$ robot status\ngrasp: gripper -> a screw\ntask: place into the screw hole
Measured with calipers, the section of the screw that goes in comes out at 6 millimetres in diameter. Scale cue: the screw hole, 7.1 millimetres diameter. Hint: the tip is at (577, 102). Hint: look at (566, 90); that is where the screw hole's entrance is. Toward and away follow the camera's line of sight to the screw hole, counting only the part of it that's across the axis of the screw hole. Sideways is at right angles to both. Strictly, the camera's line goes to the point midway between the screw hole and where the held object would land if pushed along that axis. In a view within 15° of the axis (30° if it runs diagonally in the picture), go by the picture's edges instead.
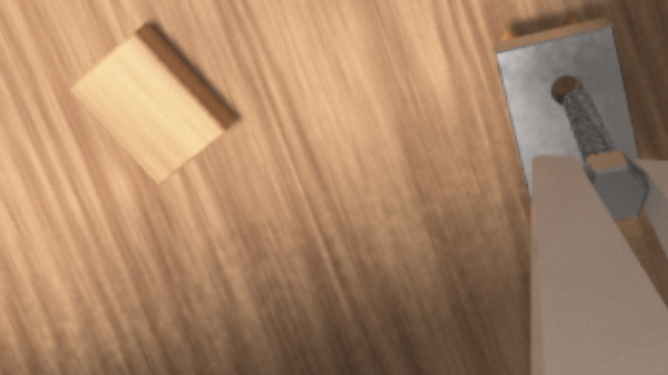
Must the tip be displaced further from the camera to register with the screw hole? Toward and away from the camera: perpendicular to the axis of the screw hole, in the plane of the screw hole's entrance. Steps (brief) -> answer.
Tip at (577, 102), screw hole at (566, 90)
Gap along the axis ≈ 11.0 mm
Pushed straight in, it lands at (567, 83)
Its miss has a component of 6.2 px nearer to the camera
Scale that way ≈ 4.29 px/mm
Offset = 6.2 / 4.29 = 1.4 mm
=> Yes

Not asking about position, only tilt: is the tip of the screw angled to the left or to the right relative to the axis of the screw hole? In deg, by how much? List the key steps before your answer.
Tip at (577, 102)
30 mm back along its center line: (605, 169)
If it were straight, that would be at (613, 169)
The difference has a component of 7.0 px to the left
At about 6.0 px/mm, that's 7.0 / 6.0 = 1.2 mm
Its back end leans asin(1.2 / 30) = 2° that way, so its tip points to the right
=> Right, 2 deg

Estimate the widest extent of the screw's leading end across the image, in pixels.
28 px

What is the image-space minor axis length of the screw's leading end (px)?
26 px

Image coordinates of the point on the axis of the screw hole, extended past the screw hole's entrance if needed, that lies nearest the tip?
(576, 109)
